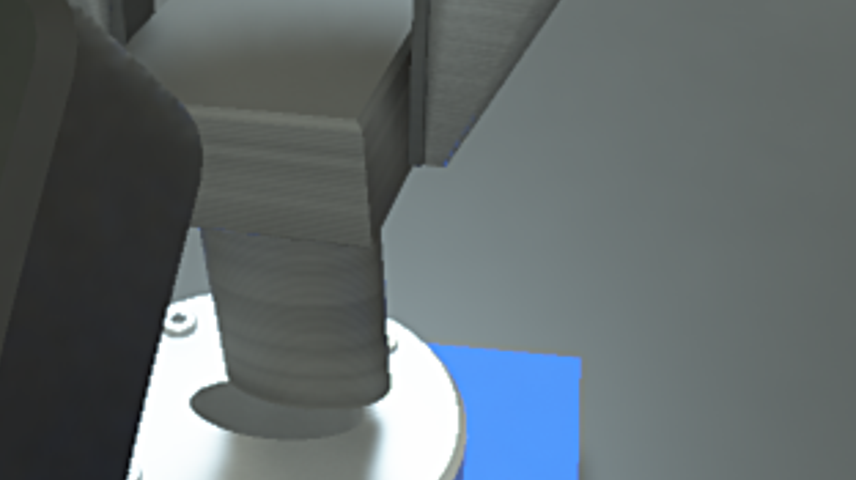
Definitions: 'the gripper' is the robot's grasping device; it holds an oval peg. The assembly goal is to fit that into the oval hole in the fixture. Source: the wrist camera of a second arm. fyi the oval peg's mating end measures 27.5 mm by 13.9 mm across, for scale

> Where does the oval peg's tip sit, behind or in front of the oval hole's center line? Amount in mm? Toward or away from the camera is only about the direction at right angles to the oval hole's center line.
2.6 mm behind
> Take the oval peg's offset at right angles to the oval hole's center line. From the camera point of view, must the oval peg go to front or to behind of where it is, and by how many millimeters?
To front, 2.6 mm
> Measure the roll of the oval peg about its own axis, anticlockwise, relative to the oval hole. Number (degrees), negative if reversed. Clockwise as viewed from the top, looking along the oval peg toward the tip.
-10
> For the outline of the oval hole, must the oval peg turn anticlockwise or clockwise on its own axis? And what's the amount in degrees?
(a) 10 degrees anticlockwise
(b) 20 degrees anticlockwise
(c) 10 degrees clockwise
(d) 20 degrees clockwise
a
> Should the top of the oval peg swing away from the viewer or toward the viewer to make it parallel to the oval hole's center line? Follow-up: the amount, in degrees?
0 degrees
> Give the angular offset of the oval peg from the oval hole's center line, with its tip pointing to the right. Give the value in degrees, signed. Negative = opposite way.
5
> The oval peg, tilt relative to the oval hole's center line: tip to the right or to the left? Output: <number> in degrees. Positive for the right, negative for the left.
5
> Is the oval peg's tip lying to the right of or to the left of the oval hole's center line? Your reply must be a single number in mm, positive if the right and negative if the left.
5.1
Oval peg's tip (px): (307, 378)
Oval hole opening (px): (275, 407)
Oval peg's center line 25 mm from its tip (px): (290, 248)
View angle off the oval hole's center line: 48 degrees
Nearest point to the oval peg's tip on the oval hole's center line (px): (274, 390)
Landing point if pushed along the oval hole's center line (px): (307, 395)
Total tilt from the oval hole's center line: 5 degrees
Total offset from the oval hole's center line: 5.7 mm
